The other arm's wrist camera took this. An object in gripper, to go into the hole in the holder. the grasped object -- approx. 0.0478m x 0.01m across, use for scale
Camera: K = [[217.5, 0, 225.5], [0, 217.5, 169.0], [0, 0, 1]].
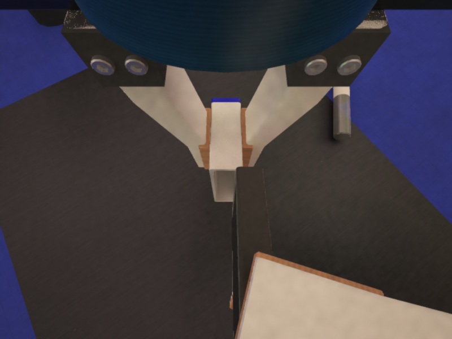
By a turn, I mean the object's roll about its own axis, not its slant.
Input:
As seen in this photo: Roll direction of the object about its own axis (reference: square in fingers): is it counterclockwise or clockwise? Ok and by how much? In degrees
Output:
clockwise, 1°
